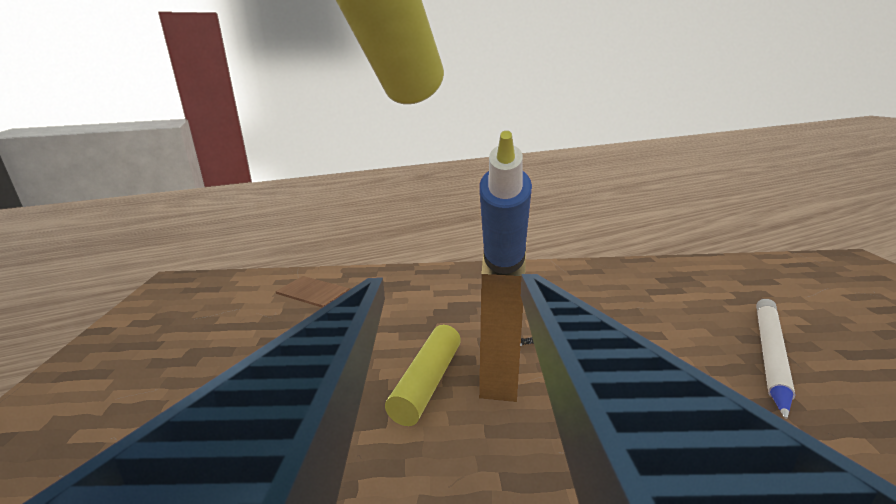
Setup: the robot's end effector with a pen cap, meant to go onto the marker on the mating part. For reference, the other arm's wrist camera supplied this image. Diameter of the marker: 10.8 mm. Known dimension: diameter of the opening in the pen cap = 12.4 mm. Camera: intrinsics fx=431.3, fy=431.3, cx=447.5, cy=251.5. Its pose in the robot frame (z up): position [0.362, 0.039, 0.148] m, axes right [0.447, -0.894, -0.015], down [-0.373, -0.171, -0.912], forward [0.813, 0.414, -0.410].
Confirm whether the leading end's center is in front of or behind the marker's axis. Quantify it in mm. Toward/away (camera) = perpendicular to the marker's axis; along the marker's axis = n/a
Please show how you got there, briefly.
Leading end at (413, 78), marker at (506, 134)
Gap along the axis ≈ 15.0 mm
Pushed straight on, it lands at (422, 121)
Its miss has a component of 23.2 px away from the viewer
Scale that way ≈ 2.63 px/mm
Offset = 23.2 / 2.63 = 8.8 mm
Answer: Behind, 8.8 mm

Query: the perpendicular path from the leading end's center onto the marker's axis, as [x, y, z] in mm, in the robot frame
[3.7, -24.0, -2.9]

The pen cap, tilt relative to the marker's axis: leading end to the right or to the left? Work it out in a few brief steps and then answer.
Leading end at (413, 78)
20 mm back along its center line: (386, 14)
If it were straight, that would be at (397, 2)
The difference has a component of 11.1 px to the left
At about 4.62 px/mm, that's 11.1 / 4.62 = 2.4 mm
Its rear end leans asin(2.4 / 20) = 7° that way, so its leading end points to the right
Answer: Right

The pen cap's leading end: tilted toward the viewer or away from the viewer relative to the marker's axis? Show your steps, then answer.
Leading end at (413, 78)
20 mm back along its center line: (386, 14)
If it were straight, that would be at (397, 2)
The difference has a component of 9.3 px toward the viewer
At about 2.8 px/mm, that's 9.3 / 2.8 = 3.3 mm
Its rear end leans asin(3.3 / 20) = 9° that way, so its leading end points away from the viewer
Answer: Away

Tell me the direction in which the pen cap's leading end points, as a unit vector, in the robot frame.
[0.74, 0.14, -0.66]

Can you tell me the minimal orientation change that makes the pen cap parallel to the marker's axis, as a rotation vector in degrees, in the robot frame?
[1, 11, 3]
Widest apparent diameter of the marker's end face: 12 px
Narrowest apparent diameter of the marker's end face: 9 px
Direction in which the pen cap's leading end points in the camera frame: [0.21, 0.31, 0.93]
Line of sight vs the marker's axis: 43°
